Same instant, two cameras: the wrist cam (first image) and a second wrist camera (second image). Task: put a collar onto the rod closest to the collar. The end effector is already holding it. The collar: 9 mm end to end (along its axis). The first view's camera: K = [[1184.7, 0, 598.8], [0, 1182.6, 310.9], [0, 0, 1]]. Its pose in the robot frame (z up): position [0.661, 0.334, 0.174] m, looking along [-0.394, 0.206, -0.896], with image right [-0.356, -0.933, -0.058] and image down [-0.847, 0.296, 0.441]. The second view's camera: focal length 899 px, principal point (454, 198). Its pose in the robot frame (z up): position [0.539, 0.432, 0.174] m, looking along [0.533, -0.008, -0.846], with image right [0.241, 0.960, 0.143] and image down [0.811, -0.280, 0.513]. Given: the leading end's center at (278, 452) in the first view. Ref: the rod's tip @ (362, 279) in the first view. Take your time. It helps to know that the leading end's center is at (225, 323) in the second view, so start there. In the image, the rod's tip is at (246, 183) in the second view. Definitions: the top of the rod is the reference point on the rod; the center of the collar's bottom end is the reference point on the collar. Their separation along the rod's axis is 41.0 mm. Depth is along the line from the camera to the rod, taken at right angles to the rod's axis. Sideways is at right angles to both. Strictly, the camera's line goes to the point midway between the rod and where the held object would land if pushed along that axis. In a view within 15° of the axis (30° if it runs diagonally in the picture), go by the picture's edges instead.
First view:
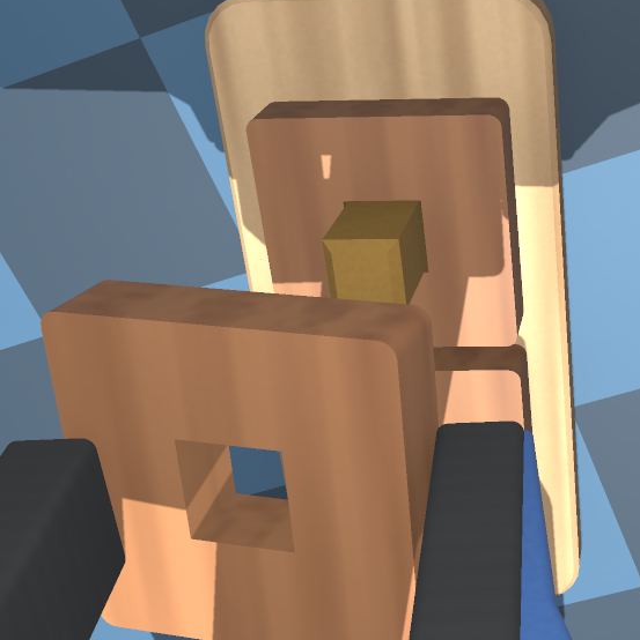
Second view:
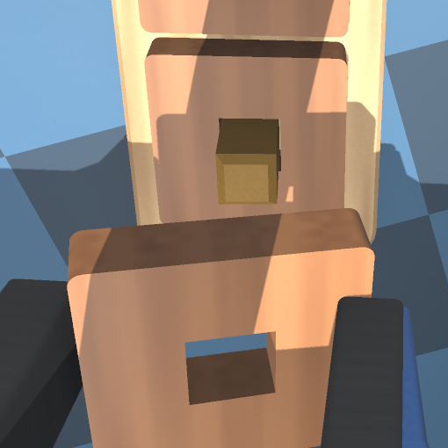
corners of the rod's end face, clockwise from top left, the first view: (331, 253), (387, 253), (393, 304), (338, 304)
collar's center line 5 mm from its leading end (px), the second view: (228, 347)
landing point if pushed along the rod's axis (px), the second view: (241, 177)
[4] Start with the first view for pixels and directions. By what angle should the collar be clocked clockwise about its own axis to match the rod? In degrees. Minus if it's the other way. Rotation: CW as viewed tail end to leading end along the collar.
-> -1
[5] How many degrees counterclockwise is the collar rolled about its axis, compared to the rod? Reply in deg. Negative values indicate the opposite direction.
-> -1
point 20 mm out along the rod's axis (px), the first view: (323, 348)
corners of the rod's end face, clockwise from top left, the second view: (223, 164), (267, 164), (268, 201), (225, 201)
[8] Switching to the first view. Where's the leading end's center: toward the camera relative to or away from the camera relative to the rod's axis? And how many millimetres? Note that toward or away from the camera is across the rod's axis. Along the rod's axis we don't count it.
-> away, 0.6 mm
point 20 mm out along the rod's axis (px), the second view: (239, 245)
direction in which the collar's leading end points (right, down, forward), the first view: [0.23, -0.37, 0.90]
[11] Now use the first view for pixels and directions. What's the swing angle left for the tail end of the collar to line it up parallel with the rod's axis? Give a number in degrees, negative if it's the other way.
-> -10
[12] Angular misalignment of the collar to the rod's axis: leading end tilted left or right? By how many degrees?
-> right, 10°
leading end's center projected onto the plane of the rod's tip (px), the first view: (369, 286)
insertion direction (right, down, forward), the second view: [-0.14, -0.51, 0.85]
